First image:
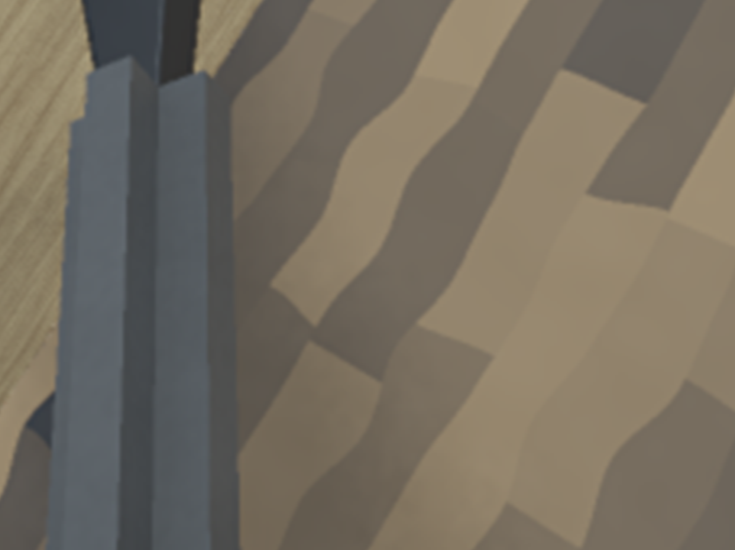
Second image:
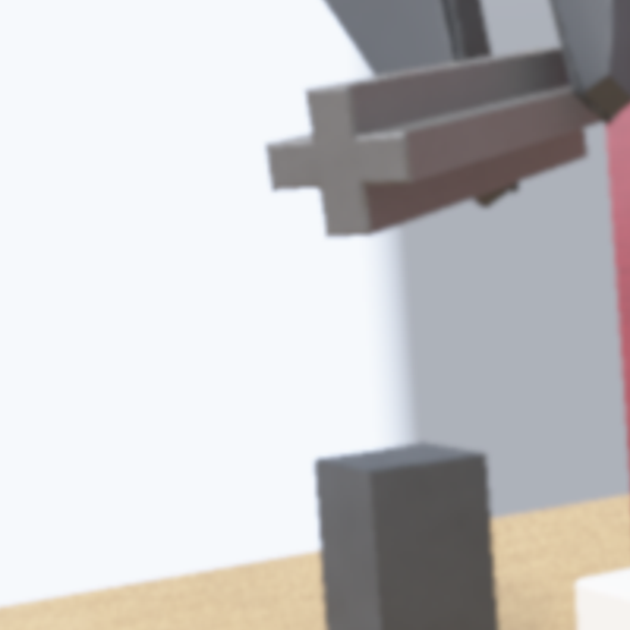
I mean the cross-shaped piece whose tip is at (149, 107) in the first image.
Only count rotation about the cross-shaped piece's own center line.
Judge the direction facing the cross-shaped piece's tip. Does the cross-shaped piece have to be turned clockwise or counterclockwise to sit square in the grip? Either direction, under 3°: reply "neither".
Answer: counterclockwise
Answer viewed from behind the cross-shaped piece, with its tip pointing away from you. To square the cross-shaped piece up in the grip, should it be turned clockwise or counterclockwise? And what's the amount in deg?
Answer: 30° clockwise
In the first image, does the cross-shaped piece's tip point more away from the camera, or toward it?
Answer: away
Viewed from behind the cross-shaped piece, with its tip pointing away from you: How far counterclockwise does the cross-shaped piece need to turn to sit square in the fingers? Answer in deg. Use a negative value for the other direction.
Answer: -30
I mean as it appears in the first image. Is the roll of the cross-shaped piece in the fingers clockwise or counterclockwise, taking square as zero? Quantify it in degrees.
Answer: 30° counterclockwise
